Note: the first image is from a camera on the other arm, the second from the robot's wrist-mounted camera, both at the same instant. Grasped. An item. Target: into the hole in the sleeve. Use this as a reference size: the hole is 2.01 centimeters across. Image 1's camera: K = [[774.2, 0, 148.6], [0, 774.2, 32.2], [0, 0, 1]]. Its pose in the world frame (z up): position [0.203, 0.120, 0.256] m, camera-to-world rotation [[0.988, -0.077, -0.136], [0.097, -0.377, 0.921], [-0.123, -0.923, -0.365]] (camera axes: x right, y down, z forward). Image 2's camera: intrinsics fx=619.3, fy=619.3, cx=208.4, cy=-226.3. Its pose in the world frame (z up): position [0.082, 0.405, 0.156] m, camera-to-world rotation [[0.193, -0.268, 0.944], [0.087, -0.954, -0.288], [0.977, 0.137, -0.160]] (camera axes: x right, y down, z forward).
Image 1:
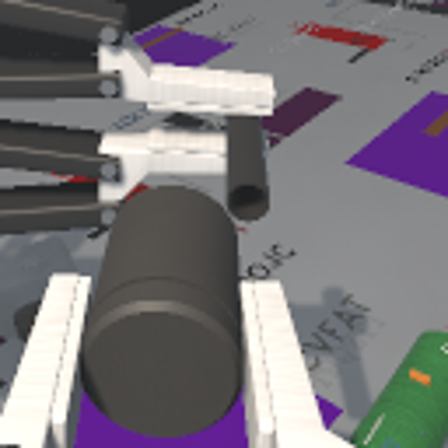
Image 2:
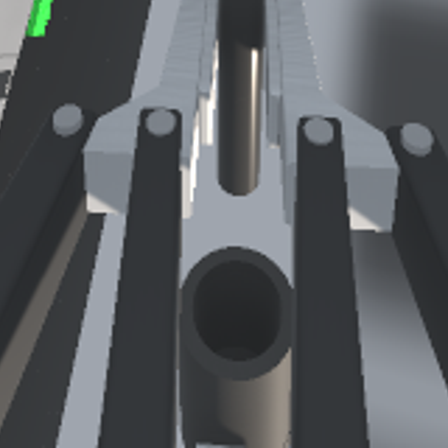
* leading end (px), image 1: (248, 202)
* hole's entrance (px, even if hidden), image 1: (173, 243)
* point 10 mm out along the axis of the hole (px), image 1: (176, 217)
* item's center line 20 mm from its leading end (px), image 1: (245, 162)
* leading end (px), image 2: (238, 176)
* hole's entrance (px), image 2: (237, 307)
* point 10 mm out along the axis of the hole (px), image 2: (237, 275)
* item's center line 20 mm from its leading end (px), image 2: (239, 109)
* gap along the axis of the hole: 19 mm
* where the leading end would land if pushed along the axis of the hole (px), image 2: (237, 235)
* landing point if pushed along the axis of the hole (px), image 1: (251, 249)
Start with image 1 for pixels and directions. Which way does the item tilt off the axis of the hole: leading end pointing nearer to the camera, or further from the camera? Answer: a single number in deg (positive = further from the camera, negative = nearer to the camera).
0.2
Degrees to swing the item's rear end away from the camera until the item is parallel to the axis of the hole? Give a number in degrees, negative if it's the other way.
0.2
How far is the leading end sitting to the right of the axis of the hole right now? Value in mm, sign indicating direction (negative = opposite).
16
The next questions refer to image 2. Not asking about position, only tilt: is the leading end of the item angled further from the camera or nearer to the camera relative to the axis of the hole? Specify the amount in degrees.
0.1° nearer
